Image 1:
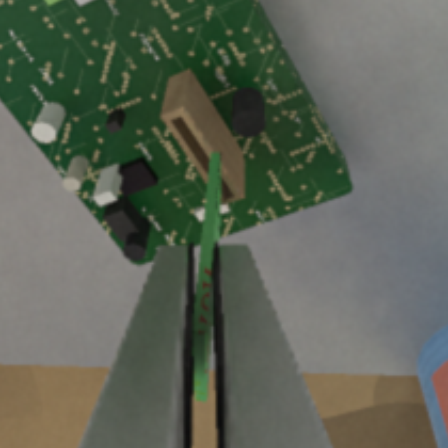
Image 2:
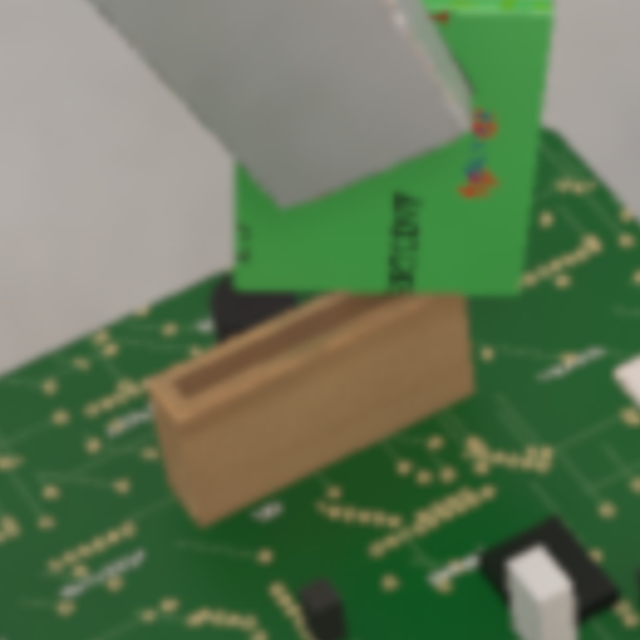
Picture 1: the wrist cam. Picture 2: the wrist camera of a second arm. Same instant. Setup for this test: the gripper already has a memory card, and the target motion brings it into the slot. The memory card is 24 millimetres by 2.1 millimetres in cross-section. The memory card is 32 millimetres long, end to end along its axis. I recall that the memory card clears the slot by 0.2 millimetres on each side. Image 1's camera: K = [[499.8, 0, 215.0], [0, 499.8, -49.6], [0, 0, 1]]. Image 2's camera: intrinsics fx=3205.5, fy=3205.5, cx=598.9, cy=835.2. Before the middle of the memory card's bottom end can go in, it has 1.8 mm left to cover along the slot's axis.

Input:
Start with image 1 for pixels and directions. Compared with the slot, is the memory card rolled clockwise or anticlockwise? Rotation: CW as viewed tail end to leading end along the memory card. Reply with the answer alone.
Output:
Clockwise
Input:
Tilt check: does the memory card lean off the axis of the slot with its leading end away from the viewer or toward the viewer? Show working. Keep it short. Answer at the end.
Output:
If it were straight, the memory card would be seen about 47° from end-on
It's seen about 55° from end-on
Its tail end leans 55 - 47 = 8° away from the viewer, so its leading end points toward the viewer
Answer: Toward
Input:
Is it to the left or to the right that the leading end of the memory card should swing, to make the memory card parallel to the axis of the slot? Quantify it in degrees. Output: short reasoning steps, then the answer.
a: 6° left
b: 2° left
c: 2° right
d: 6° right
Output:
Leading end at (215, 189)
30 mm back along its center line: (201, 355)
If it were straight, that would be at (207, 340)
The difference has a component of 5.5 px to the left
At about 6.19 px/mm, that's 5.5 / 6.19 = 0.9 mm
Its tail end leans asin(0.9 / 30) = 2° that way, so its leading end points to the right
Answer: b
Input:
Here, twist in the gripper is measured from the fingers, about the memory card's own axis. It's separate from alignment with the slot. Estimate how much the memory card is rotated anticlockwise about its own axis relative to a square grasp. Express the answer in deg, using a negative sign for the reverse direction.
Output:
1
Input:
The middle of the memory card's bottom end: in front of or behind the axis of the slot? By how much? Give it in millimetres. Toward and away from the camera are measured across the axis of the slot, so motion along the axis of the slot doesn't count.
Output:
Behind, 6.1 mm
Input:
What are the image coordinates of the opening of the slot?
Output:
(203, 159)
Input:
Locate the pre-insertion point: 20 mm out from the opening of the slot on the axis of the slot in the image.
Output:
(196, 244)
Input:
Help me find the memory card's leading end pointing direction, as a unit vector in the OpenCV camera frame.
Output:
[0.08, -0.49, 0.87]
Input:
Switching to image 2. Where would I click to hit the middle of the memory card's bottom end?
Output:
(376, 284)
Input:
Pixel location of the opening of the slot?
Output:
(305, 329)
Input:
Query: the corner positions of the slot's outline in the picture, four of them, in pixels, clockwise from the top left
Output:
(169, 381), (422, 260), (438, 278), (184, 400)
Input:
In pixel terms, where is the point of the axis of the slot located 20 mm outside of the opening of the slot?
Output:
(276, 154)
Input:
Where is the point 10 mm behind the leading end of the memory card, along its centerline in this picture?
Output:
(382, 201)
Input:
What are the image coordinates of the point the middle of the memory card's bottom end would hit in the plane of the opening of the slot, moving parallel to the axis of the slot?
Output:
(378, 299)
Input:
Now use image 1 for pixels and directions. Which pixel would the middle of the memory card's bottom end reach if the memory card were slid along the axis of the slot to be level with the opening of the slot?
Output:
(216, 182)
